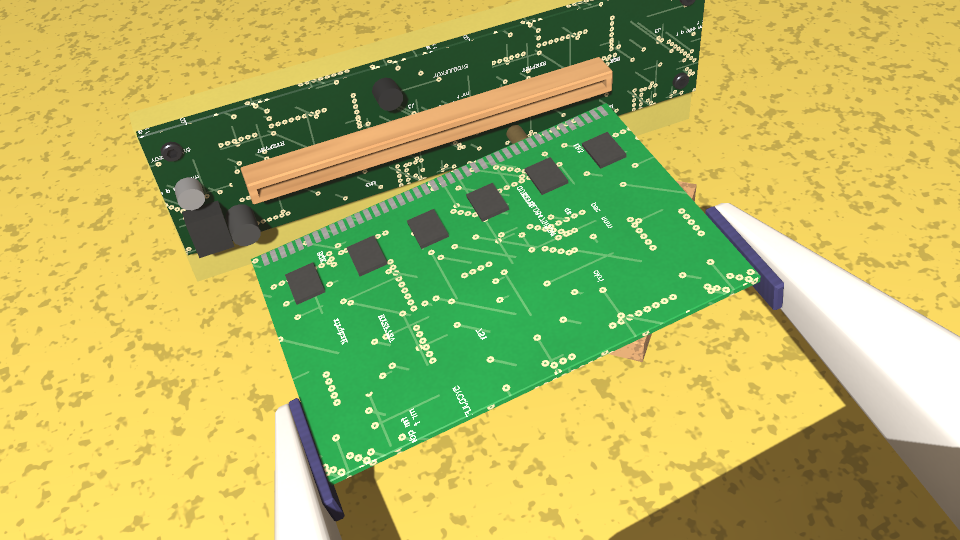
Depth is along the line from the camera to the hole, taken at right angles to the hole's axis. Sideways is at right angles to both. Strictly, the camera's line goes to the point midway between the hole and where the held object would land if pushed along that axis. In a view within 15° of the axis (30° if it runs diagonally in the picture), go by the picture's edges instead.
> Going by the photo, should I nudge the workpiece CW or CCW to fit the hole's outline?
Nudge it 7° CW.
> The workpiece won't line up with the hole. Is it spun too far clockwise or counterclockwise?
It's spun 7° too far counterclockwise.
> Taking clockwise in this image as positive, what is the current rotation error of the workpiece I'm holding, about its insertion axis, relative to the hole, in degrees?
-7°
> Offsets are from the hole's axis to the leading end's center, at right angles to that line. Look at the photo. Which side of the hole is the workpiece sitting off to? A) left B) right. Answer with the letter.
A
